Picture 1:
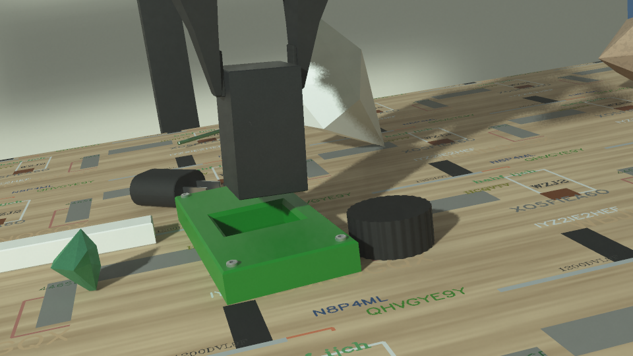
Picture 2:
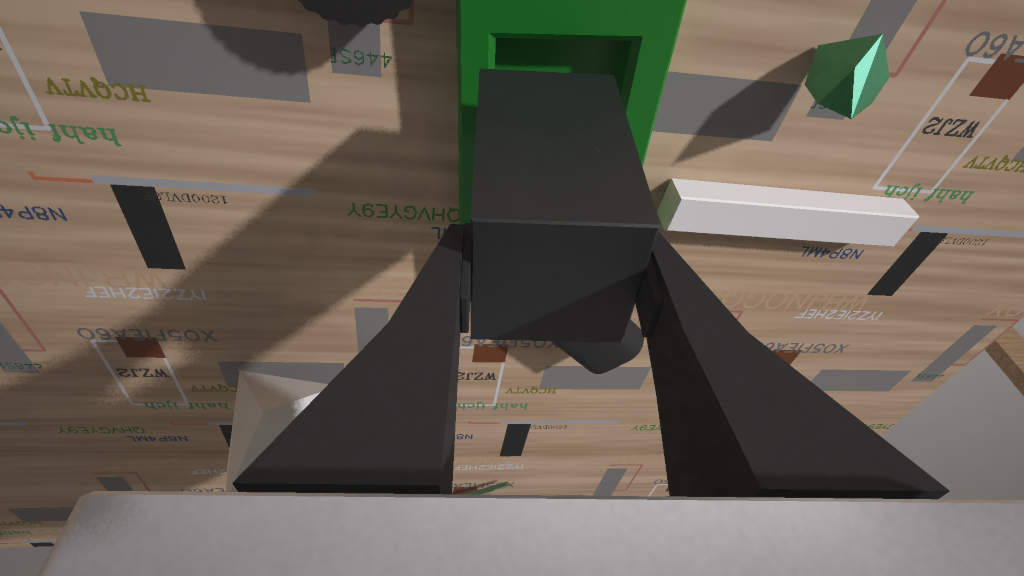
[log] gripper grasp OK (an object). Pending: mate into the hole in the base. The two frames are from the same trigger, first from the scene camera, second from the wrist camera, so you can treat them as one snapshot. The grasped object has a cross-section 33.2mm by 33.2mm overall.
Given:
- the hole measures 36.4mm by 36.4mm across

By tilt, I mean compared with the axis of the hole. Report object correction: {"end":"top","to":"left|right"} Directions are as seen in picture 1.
{"end":"top","to":"left"}
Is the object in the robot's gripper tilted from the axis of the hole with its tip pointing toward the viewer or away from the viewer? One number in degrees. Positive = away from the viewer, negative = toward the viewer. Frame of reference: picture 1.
-1
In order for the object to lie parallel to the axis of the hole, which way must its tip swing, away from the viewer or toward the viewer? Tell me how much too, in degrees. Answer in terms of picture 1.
Away, 1°
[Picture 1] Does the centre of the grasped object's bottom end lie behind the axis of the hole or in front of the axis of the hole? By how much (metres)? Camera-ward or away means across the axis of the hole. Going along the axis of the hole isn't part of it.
Behind, 0.0014 m
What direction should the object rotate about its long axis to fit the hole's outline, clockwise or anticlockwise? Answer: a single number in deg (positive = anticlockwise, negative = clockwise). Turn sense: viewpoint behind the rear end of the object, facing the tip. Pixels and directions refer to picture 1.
0
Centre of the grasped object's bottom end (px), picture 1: (264, 187)
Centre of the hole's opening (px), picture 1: (255, 216)
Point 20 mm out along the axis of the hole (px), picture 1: (249, 176)
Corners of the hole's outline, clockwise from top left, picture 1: (211, 214), (281, 199), (302, 218), (227, 234)
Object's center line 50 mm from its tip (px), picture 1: (257, 84)
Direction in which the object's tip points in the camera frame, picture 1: [0.05, 0.97, 0.24]
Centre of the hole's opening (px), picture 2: (557, 106)
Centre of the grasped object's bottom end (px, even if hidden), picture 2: (540, 131)
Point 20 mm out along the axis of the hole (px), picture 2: (568, 145)
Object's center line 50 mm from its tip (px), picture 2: (552, 259)
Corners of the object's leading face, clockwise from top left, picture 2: (481, 69), (611, 75), (591, 183), (479, 179)
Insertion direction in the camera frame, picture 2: [-0.08, -0.72, 0.69]
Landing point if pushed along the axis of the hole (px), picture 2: (535, 106)
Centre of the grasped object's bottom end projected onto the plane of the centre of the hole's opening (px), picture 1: (268, 213)
